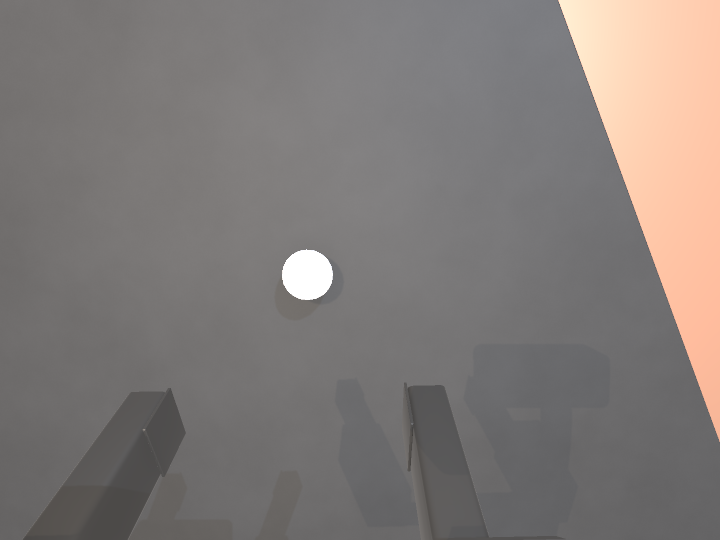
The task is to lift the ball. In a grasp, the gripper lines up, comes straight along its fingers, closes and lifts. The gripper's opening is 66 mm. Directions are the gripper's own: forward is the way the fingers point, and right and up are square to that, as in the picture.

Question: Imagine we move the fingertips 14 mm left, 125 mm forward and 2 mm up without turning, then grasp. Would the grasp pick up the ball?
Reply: No.
